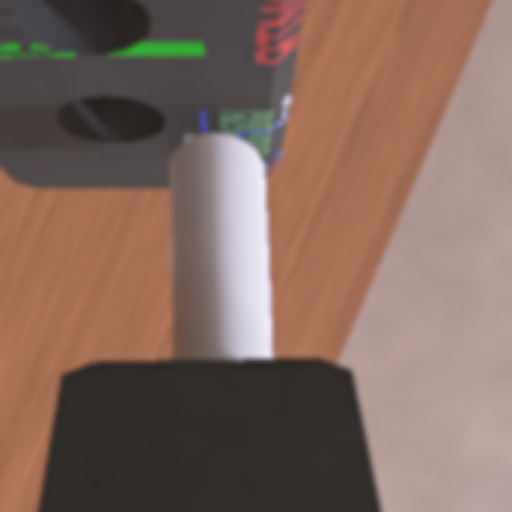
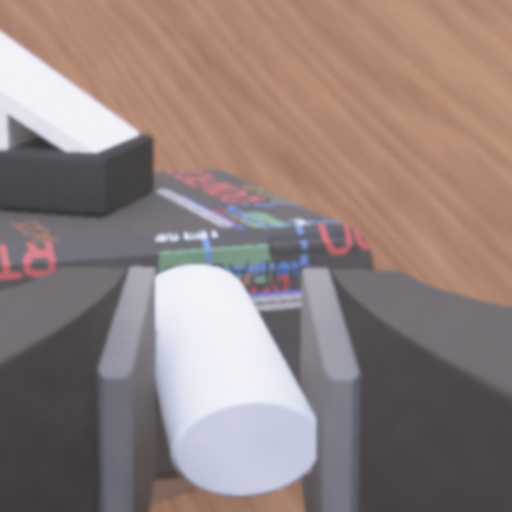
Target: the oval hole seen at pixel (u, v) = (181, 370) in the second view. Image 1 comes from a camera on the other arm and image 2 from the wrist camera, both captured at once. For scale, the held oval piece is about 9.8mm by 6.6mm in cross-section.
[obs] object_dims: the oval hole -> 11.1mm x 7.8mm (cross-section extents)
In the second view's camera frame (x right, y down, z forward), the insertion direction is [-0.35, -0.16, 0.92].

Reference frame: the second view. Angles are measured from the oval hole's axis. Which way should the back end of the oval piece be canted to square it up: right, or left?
It should be canted right.
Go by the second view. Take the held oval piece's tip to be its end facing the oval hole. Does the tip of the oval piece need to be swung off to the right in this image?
No.
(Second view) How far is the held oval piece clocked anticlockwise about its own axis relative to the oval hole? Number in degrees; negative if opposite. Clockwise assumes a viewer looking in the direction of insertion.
+5
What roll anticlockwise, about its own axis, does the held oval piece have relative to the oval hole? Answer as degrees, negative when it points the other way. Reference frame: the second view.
+5
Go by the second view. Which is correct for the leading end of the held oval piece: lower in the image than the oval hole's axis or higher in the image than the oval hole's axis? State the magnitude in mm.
Higher, 7.6 mm
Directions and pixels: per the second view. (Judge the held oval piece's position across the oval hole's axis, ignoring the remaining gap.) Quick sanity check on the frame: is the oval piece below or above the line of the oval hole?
Above
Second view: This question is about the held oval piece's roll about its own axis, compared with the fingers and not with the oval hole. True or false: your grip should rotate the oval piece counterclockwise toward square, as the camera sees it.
False
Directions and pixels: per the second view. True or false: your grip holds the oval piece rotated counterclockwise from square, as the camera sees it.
True
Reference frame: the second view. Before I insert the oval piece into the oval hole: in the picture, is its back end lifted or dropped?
Lifted
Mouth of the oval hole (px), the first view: (110,120)
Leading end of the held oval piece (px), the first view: (216,167)
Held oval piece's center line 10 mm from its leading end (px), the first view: (220,293)
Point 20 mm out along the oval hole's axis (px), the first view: (103,395)
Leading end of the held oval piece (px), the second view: (191,300)
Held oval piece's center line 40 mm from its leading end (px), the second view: (240,428)
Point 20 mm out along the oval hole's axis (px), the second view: (263,437)
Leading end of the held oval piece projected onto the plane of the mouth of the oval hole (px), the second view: (178,291)
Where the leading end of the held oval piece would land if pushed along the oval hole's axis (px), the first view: (217,119)
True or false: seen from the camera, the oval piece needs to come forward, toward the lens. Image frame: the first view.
False
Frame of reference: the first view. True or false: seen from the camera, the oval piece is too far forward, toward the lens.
True
